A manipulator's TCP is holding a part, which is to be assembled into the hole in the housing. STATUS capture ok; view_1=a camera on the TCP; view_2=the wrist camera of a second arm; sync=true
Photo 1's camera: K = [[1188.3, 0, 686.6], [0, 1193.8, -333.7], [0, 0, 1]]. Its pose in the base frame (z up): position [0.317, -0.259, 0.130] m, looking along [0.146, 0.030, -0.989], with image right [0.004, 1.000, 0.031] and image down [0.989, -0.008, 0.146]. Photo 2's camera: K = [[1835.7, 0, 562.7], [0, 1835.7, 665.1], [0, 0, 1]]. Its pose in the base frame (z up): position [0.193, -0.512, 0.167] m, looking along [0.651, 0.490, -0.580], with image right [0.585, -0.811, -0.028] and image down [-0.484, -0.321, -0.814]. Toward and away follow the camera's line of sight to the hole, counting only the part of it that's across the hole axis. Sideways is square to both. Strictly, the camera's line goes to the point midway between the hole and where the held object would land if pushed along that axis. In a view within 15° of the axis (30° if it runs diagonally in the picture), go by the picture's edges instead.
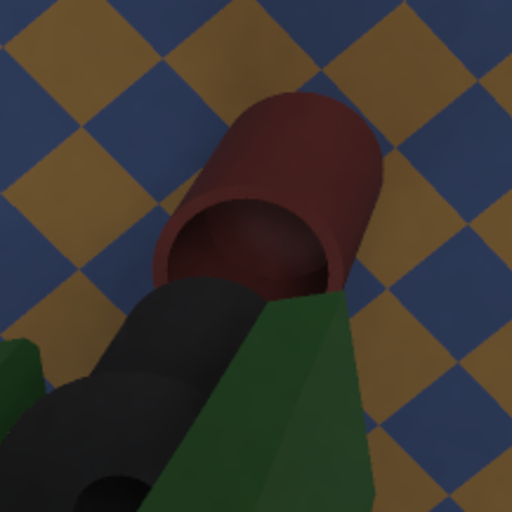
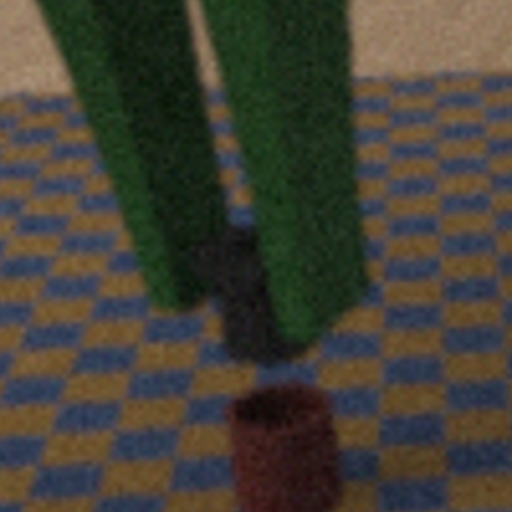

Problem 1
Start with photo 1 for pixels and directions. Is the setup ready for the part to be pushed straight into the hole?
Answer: Yes. It's lined up and straight, so push it straight in.
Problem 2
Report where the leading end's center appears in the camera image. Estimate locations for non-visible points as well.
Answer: (205, 356)
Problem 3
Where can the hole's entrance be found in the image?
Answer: (247, 272)
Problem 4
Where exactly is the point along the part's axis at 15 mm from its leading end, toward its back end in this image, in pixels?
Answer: (134, 491)
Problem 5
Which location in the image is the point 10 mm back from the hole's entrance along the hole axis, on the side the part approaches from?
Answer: (212, 342)
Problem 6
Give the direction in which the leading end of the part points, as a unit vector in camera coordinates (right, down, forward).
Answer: [-0.03, -0.13, 0.99]
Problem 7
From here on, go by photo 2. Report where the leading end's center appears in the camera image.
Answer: (270, 344)
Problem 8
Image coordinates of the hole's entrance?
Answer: (278, 406)
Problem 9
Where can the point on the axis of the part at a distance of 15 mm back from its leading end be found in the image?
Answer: (259, 262)
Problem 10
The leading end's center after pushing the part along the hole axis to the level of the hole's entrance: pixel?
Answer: (278, 406)
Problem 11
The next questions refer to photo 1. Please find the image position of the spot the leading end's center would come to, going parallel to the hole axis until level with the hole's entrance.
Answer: (248, 272)
